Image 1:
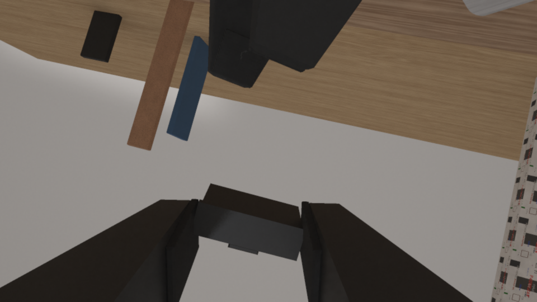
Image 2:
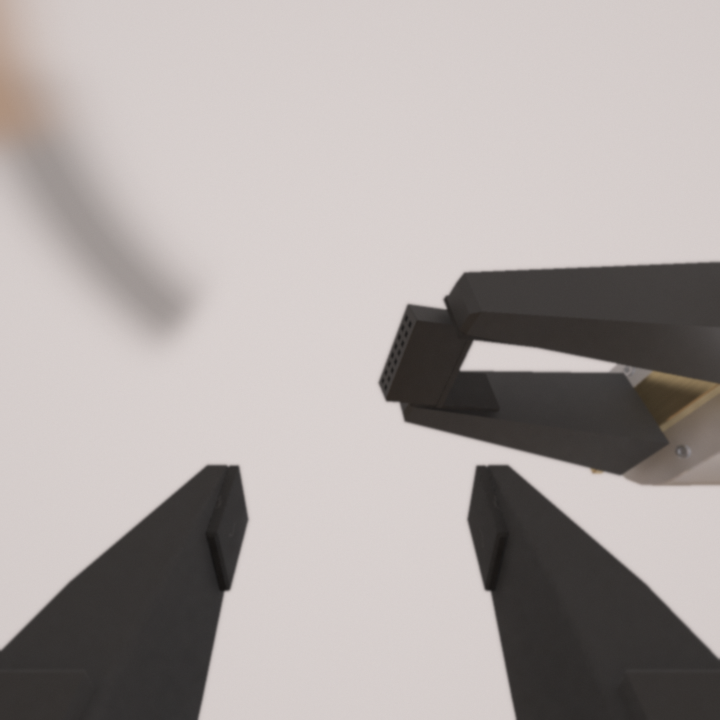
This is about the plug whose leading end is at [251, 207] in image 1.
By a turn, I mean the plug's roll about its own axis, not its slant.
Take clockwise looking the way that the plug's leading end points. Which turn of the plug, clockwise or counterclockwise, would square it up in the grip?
counterclockwise
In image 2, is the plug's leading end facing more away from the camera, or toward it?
toward
